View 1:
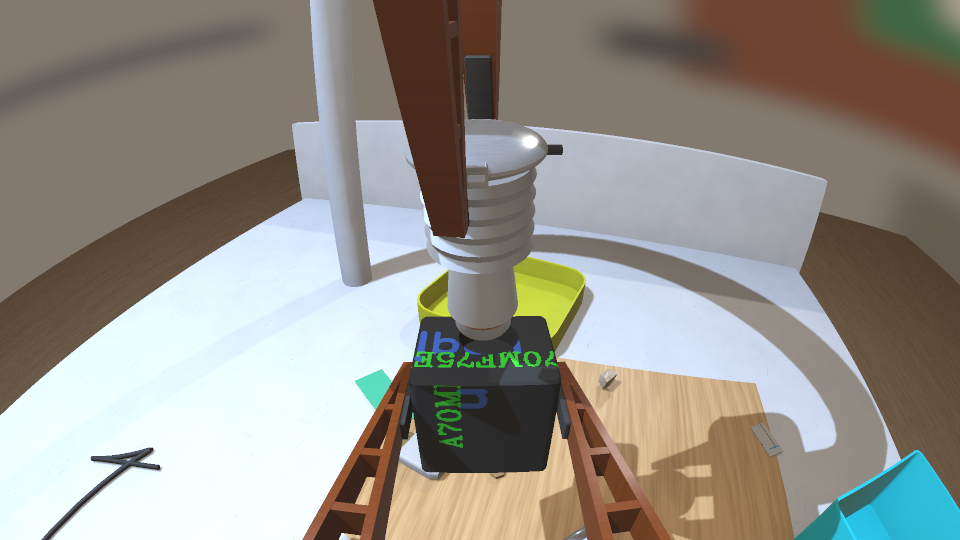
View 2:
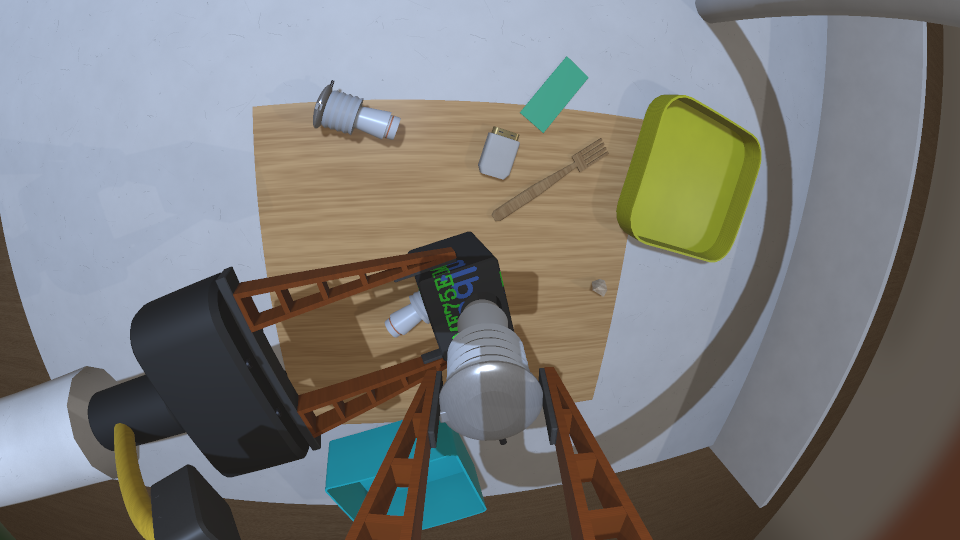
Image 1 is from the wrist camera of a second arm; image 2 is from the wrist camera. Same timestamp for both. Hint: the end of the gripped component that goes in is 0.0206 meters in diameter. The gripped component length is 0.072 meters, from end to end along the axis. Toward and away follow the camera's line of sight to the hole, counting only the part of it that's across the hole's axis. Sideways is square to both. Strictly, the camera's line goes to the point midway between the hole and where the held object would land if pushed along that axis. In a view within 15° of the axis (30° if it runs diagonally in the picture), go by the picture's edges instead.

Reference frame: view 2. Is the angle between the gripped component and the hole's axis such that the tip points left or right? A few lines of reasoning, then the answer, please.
Tip at [481, 316]
50 mm back along its center line: [488, 375]
If it were straight, that would be at [515, 371]
The difference has a component of 25.5 px left
At about 2.45 px/mm, that's 25.5 / 2.45 = 10.4 mm
Its rear end leans asin(10.4 / 50) = 12° that way, so its tip points right
Final answer: Right
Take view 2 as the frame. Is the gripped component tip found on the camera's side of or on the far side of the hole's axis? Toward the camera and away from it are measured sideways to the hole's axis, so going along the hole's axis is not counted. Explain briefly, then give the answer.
View 2: tip at [481, 316], hole at [481, 311]
View 1: tip at [483, 320], hole at [488, 336]
Let g be the gap along the axis, d the offset away from view 2's camera, and s the offset to the right in view 2
s ≈ -1.2 mm
In view 2 it looks 2.2 mm out along the axis: 0.52 g + 0.85 d = 2.2
In view 1 it looks 5.7 mm out along the axis: 0.82 g + 0.16 d + 0.55 s = 5.7
Solving: g = 8.2 mm, d = -2.4 mm
Final answer: Camera's side
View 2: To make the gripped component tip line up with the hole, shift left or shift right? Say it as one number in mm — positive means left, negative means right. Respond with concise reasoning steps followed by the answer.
Tip at [481, 316], hole at [481, 311]
Gap along the axis ≈ 8.2 mm
Pushed straight in, it lands at [477, 309]
Its miss has a component of 2.2 px left
Scale that way ≈ 1.88 px/mm
Offset = 2.2 / 1.88 = 1.2 mm
Final answer: -1.2
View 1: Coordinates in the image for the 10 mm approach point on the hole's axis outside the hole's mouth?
[488, 314]
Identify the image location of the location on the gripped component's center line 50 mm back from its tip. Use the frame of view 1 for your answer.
[478, 201]
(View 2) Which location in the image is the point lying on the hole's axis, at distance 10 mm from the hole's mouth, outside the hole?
[486, 320]
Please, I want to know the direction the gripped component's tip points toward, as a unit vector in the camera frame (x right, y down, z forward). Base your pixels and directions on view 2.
[-0.05, -0.38, 0.92]
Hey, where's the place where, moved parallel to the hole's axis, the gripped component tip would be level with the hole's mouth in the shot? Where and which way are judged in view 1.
[483, 338]
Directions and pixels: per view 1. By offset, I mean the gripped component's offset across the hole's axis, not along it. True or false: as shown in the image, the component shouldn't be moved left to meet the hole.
True
